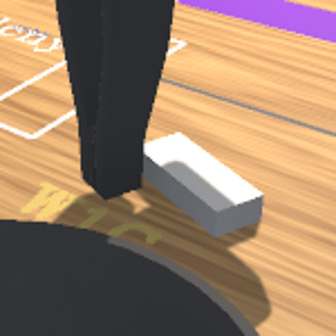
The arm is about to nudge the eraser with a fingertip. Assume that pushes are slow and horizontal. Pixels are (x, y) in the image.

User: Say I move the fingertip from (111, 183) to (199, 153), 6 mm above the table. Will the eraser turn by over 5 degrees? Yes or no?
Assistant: Yes
